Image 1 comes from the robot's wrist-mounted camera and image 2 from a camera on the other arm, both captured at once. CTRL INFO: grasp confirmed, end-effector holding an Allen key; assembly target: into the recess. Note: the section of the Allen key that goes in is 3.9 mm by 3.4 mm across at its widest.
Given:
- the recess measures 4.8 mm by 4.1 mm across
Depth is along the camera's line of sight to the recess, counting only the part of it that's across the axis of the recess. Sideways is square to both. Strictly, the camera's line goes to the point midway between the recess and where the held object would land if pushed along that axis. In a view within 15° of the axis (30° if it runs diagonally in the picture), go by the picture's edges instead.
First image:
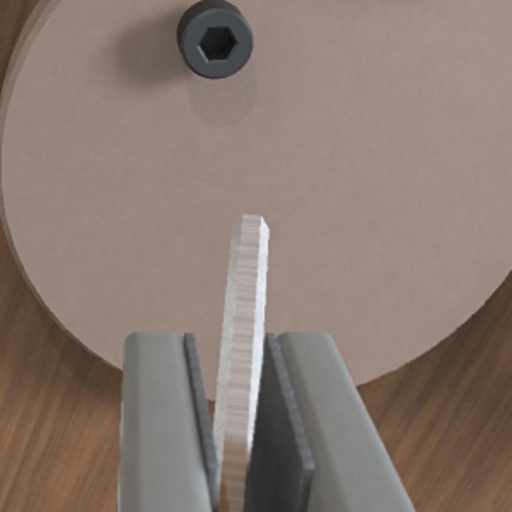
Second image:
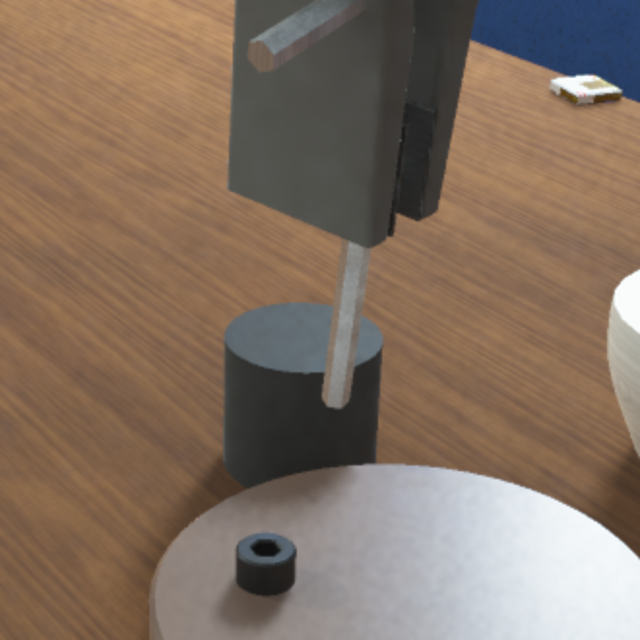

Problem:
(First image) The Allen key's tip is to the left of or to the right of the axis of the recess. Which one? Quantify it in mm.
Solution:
5.8 mm left
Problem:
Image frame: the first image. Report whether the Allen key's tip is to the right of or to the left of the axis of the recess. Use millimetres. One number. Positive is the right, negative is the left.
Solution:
-5.8
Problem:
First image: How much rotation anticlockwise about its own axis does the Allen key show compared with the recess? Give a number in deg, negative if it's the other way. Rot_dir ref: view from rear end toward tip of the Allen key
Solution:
-3
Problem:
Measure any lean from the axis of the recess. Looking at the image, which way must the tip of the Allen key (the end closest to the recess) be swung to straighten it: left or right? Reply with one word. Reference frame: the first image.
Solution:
left
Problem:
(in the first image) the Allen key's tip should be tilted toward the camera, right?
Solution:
no
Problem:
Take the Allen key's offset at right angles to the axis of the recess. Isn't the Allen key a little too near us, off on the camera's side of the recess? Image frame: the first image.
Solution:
No
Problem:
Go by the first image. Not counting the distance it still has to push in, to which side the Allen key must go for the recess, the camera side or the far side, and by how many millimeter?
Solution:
To the camera side, 10.4 mm.
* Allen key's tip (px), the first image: (250, 226)
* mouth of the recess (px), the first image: (217, 45)
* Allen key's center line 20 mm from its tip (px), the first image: (241, 351)
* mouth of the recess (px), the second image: (266, 547)
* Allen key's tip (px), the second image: (335, 400)
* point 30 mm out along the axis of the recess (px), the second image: (270, 376)
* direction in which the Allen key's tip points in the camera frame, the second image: [-0.05, 0.73, 0.69]
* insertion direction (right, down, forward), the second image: [-0.01, 0.89, 0.45]
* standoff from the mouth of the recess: 30.3 mm
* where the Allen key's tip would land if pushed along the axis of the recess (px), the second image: (327, 576)
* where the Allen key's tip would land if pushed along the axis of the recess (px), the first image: (210, 131)
